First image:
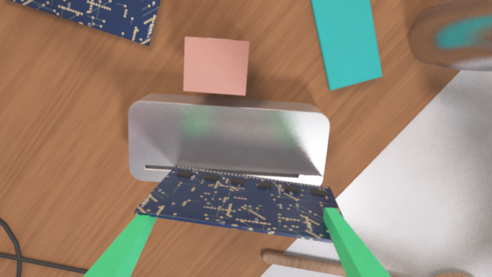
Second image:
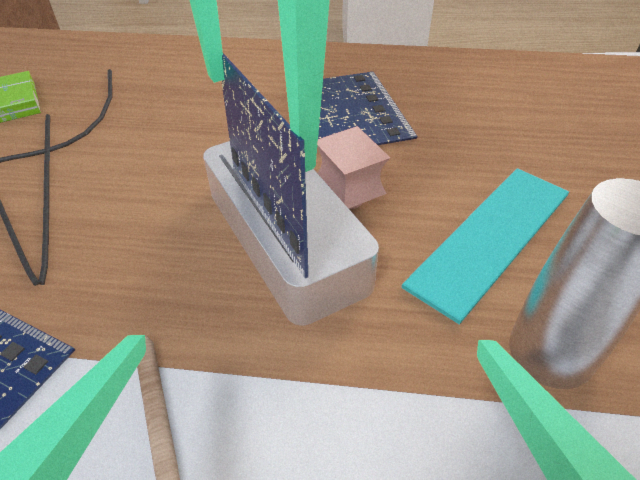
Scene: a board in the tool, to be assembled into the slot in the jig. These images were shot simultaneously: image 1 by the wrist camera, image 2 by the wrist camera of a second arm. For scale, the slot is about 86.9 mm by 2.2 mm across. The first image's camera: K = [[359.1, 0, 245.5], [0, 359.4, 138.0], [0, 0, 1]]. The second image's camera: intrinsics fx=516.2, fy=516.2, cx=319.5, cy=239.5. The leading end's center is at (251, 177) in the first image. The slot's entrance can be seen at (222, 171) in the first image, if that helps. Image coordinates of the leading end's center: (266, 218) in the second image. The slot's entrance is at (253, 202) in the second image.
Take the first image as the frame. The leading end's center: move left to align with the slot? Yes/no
yes
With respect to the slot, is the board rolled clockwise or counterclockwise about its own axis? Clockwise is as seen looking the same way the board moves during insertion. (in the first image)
clockwise
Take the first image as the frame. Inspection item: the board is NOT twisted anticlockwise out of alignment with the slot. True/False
True
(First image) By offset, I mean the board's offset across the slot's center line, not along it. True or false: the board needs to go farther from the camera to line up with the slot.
False
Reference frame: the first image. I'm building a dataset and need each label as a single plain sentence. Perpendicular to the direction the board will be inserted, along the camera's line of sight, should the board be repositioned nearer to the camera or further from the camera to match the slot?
It should be repositioned nearer to the camera.
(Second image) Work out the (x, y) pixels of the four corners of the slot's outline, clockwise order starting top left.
(219, 156), (223, 155), (296, 258), (291, 260)
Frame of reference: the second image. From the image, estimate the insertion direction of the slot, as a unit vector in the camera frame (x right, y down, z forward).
[0.01, 0.69, 0.72]
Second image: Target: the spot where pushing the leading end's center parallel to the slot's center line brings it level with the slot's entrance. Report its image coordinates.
(267, 224)
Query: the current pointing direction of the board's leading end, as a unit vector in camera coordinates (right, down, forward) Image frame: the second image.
[0.01, 0.75, 0.66]
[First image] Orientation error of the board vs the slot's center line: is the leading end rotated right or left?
right
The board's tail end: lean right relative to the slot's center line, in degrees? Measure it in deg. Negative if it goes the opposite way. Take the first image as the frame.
-5
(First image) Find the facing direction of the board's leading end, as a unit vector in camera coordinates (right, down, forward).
[0.07, -0.21, 0.97]
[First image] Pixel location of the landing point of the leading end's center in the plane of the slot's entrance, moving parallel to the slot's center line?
(251, 174)
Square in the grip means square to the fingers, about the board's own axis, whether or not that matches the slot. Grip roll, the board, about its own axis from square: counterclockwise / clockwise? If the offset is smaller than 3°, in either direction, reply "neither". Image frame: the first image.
clockwise
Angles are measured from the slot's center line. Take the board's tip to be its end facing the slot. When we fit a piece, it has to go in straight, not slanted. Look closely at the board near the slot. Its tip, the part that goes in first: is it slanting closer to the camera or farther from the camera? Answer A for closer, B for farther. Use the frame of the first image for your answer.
B
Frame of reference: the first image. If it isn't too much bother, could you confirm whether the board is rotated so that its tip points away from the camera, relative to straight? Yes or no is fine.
Yes
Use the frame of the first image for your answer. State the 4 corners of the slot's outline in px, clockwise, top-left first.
(147, 165), (296, 174), (295, 178), (147, 169)
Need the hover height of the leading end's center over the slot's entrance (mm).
3.8 mm
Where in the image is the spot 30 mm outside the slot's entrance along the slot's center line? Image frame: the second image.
(246, 151)
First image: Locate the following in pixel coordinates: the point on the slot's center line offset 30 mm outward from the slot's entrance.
(218, 193)
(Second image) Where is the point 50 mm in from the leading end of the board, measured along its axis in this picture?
(257, 118)
